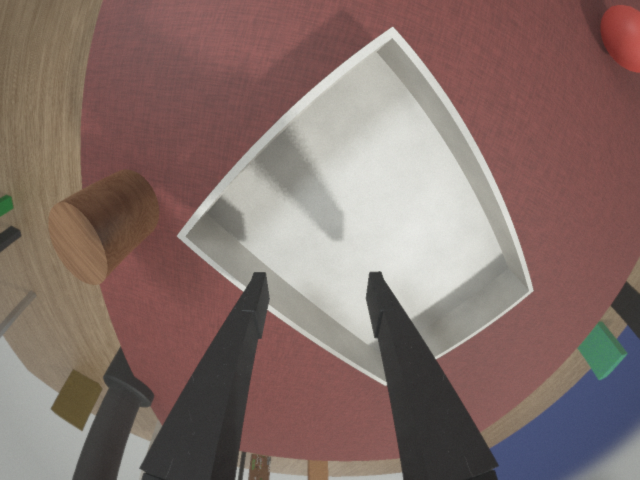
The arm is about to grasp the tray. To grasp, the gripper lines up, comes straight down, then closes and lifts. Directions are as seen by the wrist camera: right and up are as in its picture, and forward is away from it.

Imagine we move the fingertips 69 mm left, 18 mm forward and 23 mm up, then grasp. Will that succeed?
Yes

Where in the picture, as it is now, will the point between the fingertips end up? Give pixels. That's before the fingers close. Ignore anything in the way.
(213, 244)

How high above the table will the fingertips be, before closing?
12 mm

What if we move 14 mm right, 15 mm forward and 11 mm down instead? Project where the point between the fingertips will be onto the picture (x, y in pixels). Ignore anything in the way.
(340, 298)

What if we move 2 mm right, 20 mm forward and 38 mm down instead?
(321, 337)

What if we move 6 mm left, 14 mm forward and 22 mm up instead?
(308, 246)

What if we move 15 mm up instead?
(317, 260)
